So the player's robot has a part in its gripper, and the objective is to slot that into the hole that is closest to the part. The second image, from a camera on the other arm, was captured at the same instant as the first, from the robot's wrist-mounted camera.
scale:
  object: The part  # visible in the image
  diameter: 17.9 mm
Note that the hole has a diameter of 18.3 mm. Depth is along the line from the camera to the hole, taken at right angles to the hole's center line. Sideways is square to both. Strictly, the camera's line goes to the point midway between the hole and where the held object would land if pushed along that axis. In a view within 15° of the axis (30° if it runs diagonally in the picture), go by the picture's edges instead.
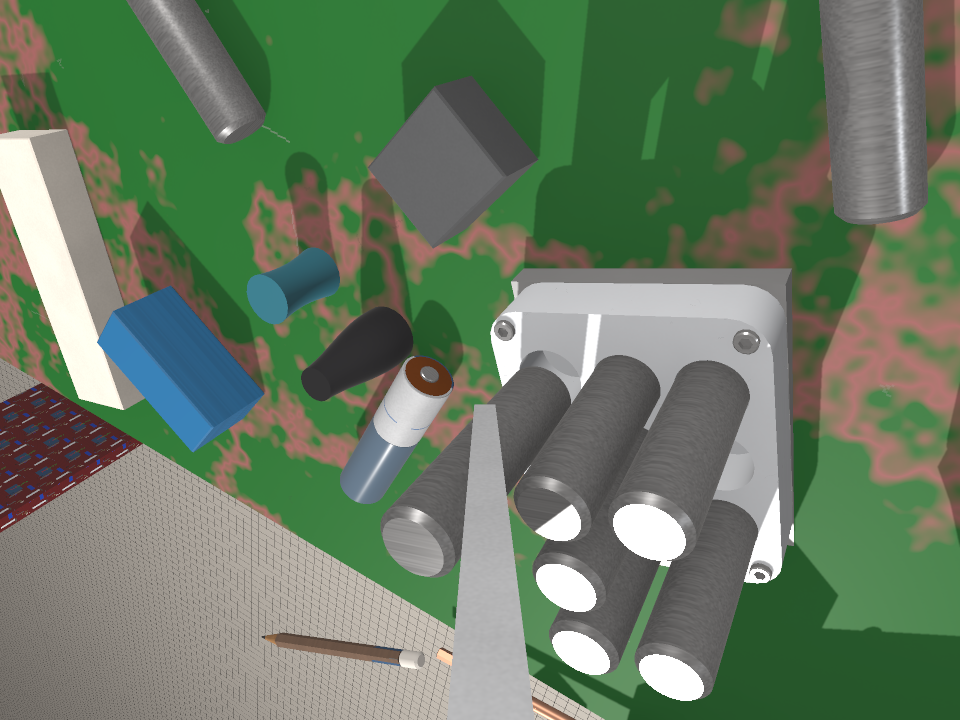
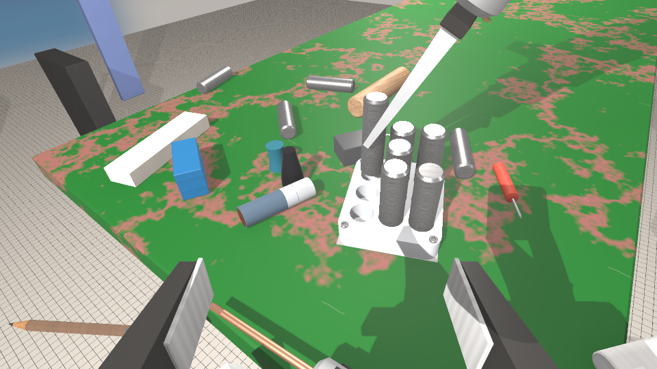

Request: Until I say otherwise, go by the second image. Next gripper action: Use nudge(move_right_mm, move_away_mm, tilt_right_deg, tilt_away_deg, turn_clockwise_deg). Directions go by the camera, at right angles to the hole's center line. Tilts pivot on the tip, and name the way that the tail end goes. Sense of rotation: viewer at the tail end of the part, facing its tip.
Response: nudge(0.5, 1.3, -2, -5, 0)
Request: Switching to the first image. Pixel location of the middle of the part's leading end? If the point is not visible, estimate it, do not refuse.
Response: [542, 393]
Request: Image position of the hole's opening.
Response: [549, 379]
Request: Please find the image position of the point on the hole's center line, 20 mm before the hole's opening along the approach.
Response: [518, 421]
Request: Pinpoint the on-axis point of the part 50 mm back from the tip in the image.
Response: [451, 501]
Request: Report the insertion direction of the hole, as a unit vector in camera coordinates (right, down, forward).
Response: [0.46, -0.52, 0.72]
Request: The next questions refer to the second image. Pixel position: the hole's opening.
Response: [371, 174]
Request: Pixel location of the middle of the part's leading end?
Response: [371, 170]
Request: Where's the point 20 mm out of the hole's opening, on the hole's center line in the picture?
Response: [372, 155]
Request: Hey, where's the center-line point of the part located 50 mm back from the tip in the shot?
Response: [375, 116]
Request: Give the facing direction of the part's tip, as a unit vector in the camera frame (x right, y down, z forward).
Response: [0.03, 0.76, 0.64]
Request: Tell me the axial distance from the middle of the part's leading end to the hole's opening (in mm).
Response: 4.9 mm
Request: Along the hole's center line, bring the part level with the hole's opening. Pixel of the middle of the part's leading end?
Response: [371, 175]
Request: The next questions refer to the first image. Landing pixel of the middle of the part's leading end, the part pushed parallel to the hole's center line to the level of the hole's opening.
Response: [549, 383]
